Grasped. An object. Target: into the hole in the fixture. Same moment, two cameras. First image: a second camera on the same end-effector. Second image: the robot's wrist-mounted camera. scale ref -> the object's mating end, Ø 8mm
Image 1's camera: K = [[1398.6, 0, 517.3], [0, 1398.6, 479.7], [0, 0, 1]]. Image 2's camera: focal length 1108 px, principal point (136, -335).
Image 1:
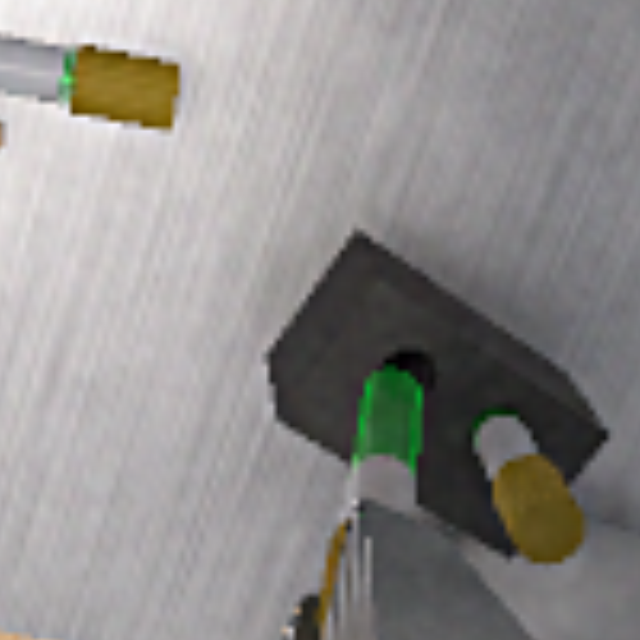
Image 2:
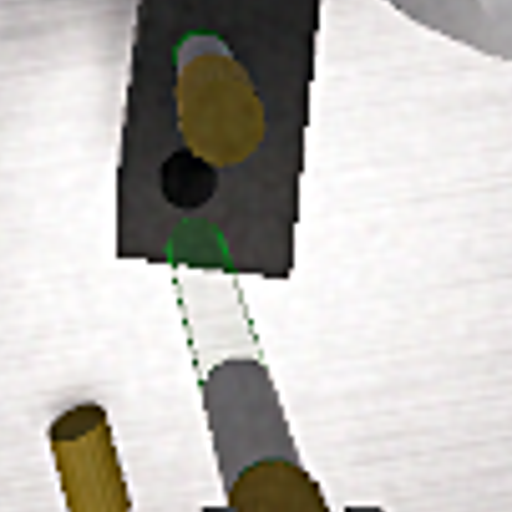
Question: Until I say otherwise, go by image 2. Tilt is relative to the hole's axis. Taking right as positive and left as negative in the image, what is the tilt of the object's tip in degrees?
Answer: -4°

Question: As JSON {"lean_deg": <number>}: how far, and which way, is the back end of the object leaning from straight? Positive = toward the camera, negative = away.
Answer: {"lean_deg": -10}

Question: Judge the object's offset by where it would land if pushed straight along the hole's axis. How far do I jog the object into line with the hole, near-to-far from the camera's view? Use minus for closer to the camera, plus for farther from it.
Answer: -4.5 mm
